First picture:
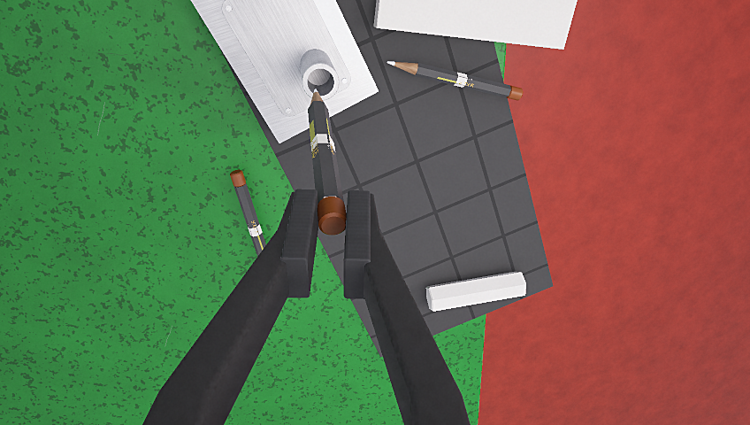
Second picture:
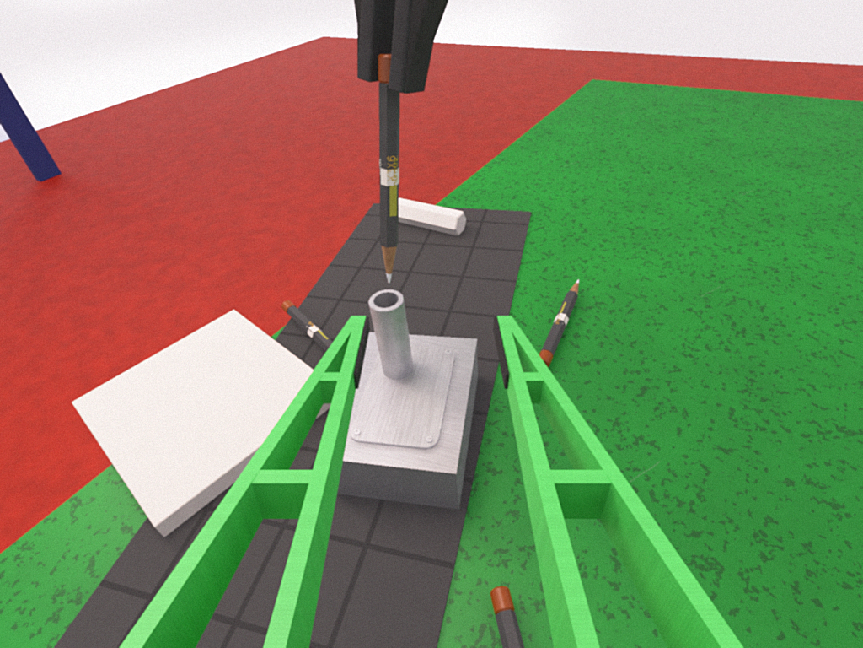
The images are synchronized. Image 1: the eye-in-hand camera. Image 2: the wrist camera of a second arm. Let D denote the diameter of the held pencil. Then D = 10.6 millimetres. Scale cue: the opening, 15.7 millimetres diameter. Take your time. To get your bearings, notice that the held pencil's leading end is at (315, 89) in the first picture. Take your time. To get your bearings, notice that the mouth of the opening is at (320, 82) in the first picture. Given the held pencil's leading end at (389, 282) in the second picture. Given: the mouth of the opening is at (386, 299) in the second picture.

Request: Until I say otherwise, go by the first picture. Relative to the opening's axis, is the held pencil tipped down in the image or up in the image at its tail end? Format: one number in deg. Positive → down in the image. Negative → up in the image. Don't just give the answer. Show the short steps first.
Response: Leading end at (315, 89)
50 mm back along its center line: (321, 133)
If it were straight, that would be at (320, 112)
The difference has a component of 21.6 px down in the image
At about 2.09 px/mm, that's 21.6 / 2.09 = 10.3 mm
Its tail end leans asin(10.3 / 50) = 12° that way, so its leading end points up in the image
Answer: 12
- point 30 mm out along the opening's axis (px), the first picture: (324, 93)
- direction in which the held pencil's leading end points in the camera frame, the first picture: [-0.15, -0.61, 0.77]
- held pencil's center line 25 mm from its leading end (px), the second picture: (389, 242)
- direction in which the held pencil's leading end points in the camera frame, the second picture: [-0.05, 0.85, 0.52]
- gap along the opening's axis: 13.9 mm
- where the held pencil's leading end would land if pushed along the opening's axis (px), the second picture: (392, 300)
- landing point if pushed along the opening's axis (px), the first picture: (314, 84)
